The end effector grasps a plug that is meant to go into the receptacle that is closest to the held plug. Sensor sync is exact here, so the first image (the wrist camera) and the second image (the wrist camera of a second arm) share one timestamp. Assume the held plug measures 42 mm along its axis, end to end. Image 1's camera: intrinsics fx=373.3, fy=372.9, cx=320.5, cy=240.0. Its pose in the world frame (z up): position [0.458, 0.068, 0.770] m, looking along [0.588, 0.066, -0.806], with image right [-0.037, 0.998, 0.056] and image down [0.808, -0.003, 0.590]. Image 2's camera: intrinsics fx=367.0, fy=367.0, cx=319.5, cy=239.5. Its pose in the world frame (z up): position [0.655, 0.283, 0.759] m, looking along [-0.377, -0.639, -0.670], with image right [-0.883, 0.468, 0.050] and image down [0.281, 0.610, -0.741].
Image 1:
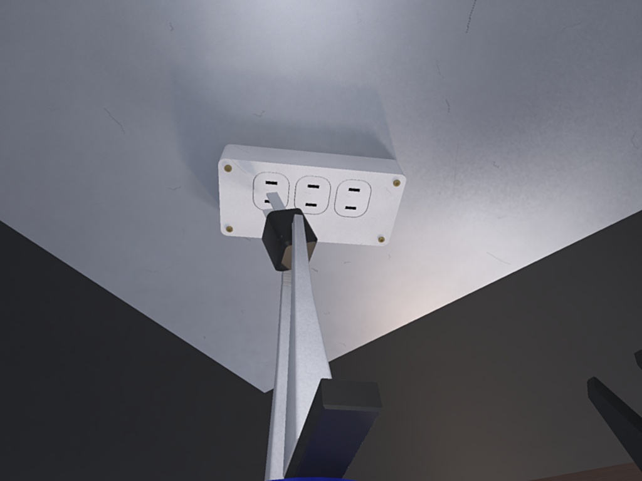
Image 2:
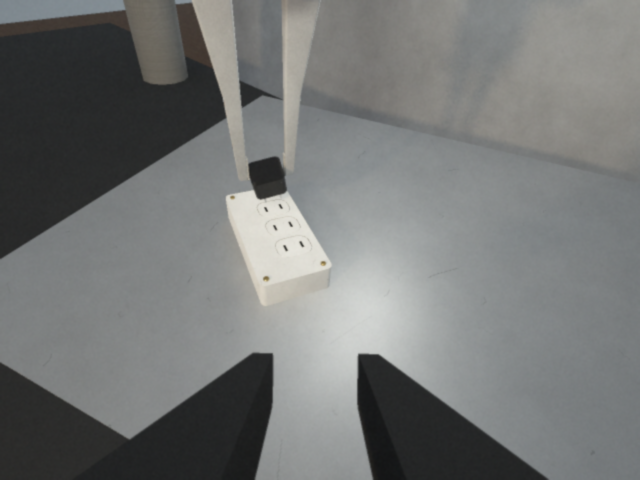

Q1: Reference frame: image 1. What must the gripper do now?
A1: Tilt the plug's back end 24 degrees left and 13 degrees to the near side, pivoting on its tip. Roll it 6 degrees counterclockwise, as seen from its back end. Then guide it straight in.
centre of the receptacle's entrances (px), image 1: (270, 192)
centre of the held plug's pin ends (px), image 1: (269, 201)
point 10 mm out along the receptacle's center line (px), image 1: (270, 200)
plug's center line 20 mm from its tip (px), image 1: (281, 226)
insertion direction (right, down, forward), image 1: [-0.06, -0.59, 0.81]
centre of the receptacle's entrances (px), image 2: (273, 207)
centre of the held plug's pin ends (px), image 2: (272, 197)
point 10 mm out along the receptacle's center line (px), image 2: (272, 198)
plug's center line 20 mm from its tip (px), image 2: (269, 185)
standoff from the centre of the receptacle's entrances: 10.5 mm
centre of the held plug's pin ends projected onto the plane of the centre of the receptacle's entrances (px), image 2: (273, 207)
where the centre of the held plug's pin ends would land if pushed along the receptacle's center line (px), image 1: (270, 192)
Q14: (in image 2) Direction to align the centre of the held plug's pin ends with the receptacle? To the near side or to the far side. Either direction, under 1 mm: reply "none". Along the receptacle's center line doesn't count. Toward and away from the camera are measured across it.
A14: none
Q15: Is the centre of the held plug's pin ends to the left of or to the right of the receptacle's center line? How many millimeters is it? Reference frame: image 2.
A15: 0.1 mm left
